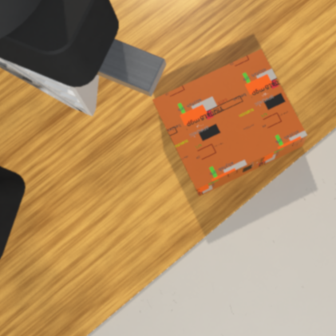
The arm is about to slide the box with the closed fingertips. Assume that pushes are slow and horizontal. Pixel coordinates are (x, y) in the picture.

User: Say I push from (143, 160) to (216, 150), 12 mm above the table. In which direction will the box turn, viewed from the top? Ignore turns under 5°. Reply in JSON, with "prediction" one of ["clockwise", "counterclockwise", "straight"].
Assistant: {"prediction": "counterclockwise"}
